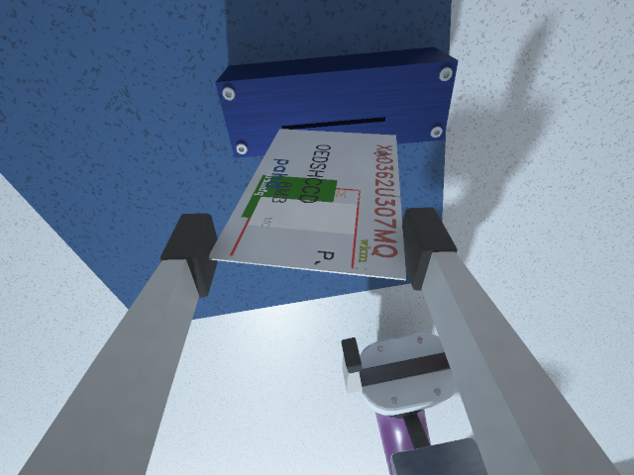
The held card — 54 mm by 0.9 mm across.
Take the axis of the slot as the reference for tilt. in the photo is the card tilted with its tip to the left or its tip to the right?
right

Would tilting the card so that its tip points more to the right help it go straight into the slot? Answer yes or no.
no

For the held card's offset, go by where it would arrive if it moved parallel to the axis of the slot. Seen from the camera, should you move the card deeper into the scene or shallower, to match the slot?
Deeper

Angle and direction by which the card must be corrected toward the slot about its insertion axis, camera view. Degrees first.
4° counterclockwise

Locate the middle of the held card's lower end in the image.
[336, 132]

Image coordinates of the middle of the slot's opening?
[333, 123]

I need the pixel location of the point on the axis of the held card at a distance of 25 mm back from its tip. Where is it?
[330, 158]

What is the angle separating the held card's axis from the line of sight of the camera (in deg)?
25

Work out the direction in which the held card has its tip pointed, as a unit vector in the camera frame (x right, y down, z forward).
[0.15, -0.66, 0.73]

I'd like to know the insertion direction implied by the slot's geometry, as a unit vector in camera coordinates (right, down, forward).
[-0.04, -0.63, 0.77]

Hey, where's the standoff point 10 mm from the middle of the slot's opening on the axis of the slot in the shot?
[335, 130]

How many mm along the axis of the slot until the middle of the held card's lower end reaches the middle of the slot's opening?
25.6 mm

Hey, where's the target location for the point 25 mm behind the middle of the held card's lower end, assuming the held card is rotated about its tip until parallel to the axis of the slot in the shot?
[341, 156]

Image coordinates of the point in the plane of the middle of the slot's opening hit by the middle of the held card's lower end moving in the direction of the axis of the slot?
[332, 114]
